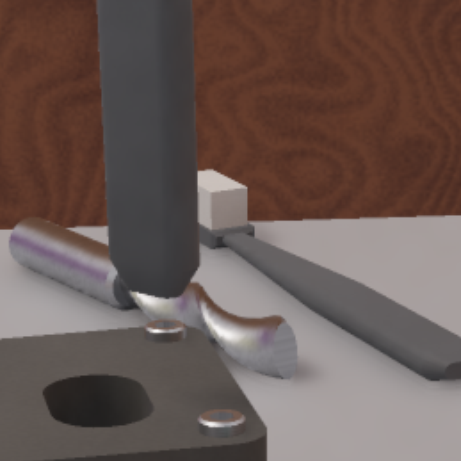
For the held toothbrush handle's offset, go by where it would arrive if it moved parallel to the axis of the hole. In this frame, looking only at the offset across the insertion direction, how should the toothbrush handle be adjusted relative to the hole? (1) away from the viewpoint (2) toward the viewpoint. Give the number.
1
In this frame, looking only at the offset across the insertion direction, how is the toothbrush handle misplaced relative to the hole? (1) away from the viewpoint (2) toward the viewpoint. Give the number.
2
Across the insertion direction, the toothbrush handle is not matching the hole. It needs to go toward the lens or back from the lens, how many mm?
Back from the lens, 2 mm.
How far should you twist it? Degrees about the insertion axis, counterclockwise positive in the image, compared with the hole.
-38
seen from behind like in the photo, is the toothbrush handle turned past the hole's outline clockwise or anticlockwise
anticlockwise
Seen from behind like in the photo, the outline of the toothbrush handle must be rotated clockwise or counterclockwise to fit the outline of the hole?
clockwise
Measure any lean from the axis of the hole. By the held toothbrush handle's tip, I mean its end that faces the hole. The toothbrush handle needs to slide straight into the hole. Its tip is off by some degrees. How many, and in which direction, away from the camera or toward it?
2 degrees, away from the camera.
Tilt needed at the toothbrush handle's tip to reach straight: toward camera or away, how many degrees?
Toward, 2°
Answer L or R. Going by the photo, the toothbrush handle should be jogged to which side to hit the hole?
L
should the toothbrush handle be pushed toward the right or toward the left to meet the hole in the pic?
toward the left
